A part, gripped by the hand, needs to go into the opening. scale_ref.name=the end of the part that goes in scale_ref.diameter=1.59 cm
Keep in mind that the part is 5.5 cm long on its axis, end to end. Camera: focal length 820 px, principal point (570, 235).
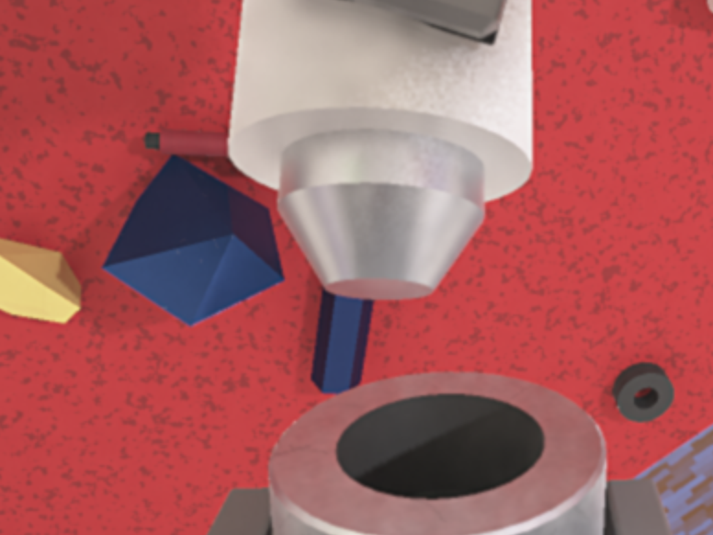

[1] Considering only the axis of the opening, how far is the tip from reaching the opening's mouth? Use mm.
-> 12.9 mm

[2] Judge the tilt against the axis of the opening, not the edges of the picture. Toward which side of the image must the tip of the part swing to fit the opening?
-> Right

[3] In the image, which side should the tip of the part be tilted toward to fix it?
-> Right

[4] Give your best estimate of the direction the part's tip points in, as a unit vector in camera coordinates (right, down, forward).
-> [0.01, 0.96, -0.26]

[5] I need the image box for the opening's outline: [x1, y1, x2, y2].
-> [335, 393, 544, 499]

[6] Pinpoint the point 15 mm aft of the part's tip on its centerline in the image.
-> (388, 110)

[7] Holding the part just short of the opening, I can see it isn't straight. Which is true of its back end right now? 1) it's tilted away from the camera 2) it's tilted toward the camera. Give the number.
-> 1

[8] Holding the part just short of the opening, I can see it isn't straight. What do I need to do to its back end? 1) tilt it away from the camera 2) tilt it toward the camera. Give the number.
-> 2

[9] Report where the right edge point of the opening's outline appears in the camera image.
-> (543, 433)

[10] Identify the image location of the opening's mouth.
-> (442, 440)

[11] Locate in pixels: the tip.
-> (379, 289)

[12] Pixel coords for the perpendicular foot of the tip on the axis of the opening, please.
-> (440, 290)

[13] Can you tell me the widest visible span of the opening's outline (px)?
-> 209

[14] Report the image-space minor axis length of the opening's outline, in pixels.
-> 105
